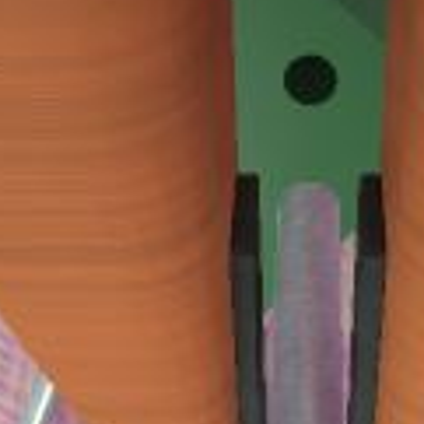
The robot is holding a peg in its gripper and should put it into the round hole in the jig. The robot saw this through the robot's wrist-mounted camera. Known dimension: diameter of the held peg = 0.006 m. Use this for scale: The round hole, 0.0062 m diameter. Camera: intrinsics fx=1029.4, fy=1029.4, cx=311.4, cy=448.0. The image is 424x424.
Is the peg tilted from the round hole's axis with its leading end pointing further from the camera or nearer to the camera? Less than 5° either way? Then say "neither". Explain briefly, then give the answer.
If it were straight, the peg would be seen about 34° from end-on
It's seen about 34° from end-on
Its rear end leans 34 - 34 = 0°
=> neither

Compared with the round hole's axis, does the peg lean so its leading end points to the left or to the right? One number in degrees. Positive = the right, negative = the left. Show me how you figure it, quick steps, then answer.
Leading end at [308, 208]
20 mm back along its center line: [307, 346]
If it were straight, that would be at [306, 345]
The difference has a component of 0.8 px to the right
At about 11.93 px/mm, that's 0.8 / 11.93 = 0.1 mm
Its rear end leans asin(0.1 / 20) = 0° that way
=> 0

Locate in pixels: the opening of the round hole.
[310, 80]

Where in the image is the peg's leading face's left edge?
[278, 207]

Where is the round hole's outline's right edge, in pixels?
[337, 81]

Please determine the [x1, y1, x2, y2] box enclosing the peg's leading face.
[278, 181, 339, 233]

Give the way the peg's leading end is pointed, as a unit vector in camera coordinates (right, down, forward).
[0.00, -0.74, 0.68]

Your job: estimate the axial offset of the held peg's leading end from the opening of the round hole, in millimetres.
25.6

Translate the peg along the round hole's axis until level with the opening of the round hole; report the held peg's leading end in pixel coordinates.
[310, 79]
